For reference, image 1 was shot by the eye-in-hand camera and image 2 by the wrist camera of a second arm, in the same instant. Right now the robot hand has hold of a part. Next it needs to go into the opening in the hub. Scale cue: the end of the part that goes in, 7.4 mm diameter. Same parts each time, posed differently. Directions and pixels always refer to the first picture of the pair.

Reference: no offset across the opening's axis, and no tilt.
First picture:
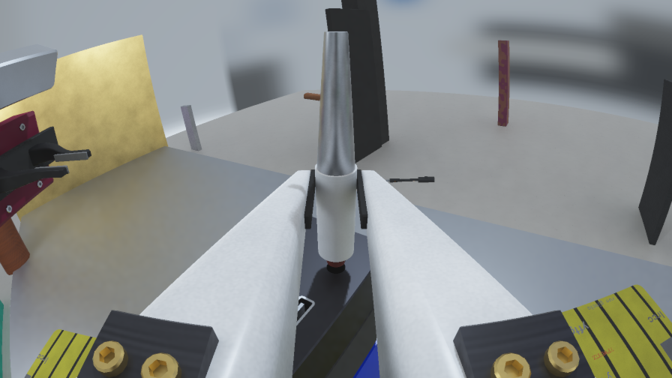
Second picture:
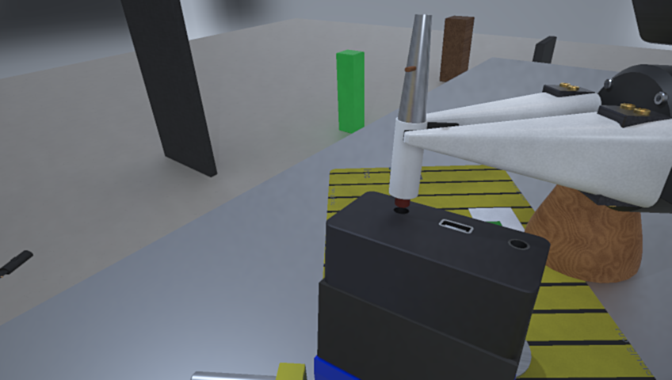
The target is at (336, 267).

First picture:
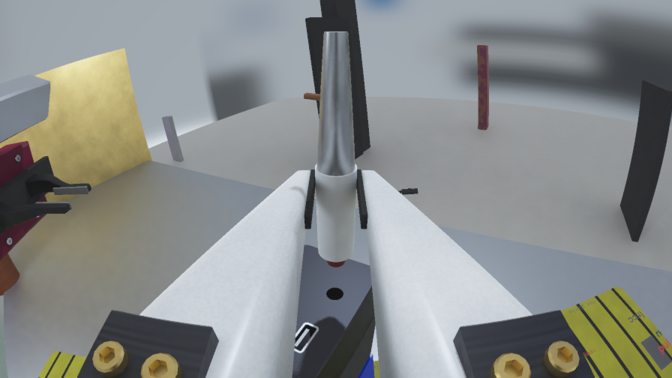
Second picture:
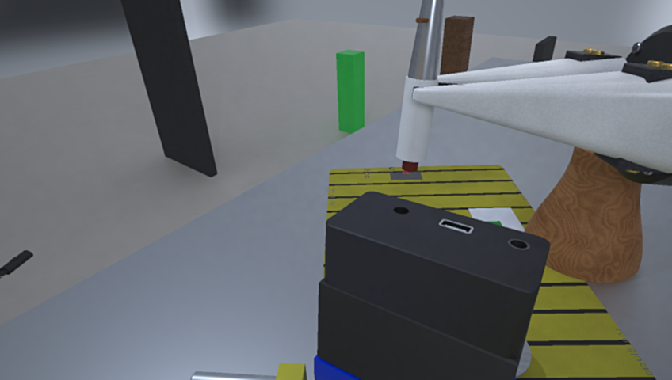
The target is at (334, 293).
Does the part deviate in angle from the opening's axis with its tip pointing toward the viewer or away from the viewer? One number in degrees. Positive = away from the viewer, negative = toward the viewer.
1.2
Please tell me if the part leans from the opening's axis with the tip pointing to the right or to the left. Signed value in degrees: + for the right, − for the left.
0.3
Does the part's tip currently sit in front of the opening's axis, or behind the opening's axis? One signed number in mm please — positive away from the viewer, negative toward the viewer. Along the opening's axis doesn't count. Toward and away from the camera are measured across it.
-2
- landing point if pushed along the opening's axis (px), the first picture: (335, 296)
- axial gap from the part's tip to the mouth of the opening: 22 mm

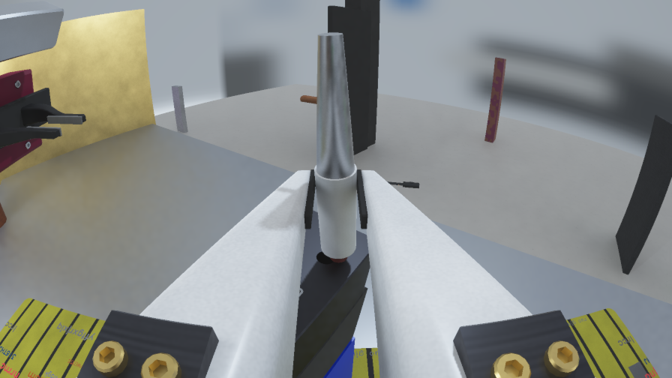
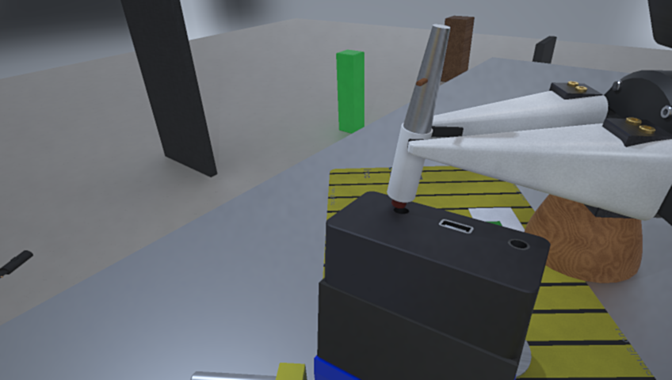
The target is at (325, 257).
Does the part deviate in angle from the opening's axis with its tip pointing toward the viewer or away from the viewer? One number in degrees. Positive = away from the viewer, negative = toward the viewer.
5.5
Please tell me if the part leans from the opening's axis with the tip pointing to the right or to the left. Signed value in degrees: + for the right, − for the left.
8.5
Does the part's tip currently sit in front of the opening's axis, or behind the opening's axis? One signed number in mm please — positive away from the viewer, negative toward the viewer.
1
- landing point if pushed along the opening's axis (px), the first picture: (338, 257)
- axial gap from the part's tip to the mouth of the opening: 1 mm

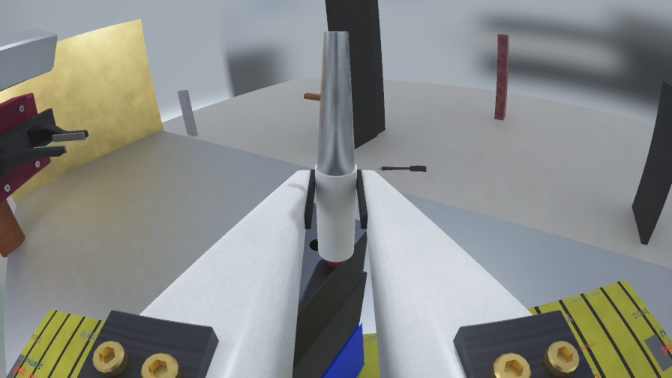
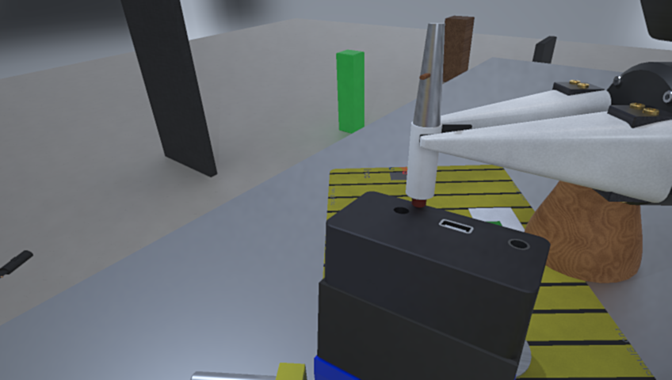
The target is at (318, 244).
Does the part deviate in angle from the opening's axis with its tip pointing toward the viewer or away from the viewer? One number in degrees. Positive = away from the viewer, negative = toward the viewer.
-2.1
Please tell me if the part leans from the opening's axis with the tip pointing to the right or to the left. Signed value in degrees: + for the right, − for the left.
1.7
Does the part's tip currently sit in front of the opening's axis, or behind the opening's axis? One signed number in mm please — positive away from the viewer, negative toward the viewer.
-10
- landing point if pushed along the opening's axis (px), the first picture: (335, 261)
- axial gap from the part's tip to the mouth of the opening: 0 mm
